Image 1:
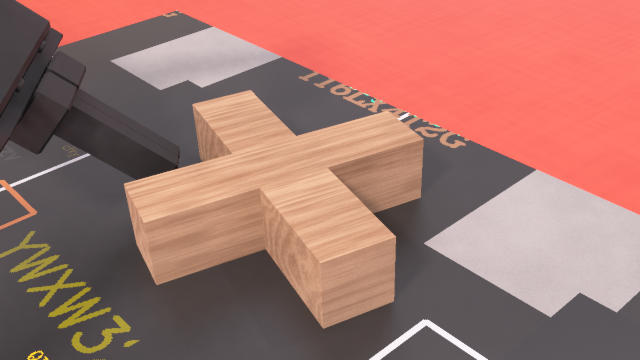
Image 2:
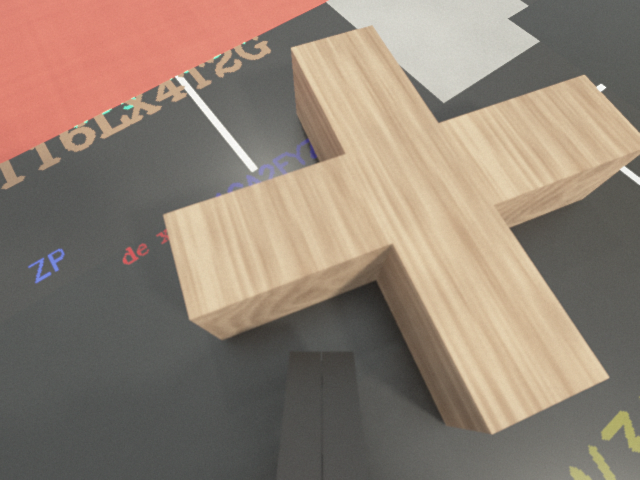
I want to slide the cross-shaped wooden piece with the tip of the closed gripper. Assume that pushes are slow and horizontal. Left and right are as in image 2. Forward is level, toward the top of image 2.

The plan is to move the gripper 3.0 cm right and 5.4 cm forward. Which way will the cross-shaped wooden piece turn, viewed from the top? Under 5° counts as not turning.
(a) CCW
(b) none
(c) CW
b

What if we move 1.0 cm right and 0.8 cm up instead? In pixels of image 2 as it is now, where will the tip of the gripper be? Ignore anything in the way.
(369, 367)

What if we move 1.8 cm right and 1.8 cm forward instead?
(390, 295)

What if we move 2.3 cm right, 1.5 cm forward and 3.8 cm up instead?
(466, 249)
